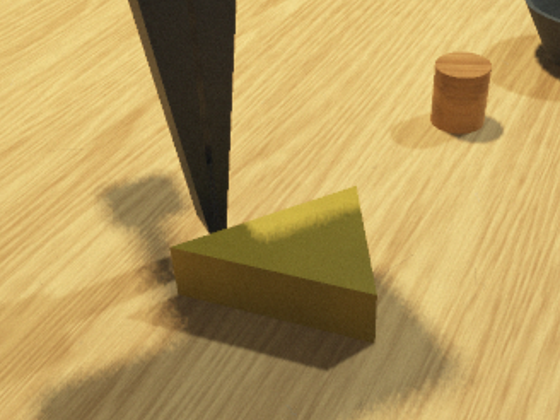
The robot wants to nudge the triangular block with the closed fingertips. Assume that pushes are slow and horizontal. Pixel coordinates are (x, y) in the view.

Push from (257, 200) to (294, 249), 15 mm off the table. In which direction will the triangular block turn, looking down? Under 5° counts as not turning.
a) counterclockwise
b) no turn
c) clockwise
b
